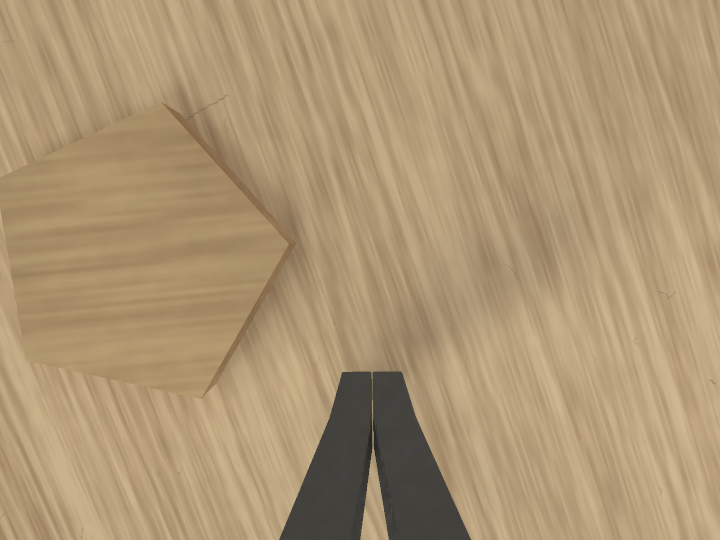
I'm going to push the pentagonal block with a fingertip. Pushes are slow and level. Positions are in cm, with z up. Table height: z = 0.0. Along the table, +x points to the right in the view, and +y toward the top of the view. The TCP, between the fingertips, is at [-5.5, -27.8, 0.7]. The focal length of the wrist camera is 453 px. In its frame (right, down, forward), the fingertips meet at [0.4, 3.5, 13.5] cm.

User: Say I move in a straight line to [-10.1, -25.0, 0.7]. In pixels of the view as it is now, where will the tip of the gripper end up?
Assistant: [216, 294]

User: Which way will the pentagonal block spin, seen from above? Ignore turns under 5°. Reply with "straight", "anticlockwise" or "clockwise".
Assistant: straight
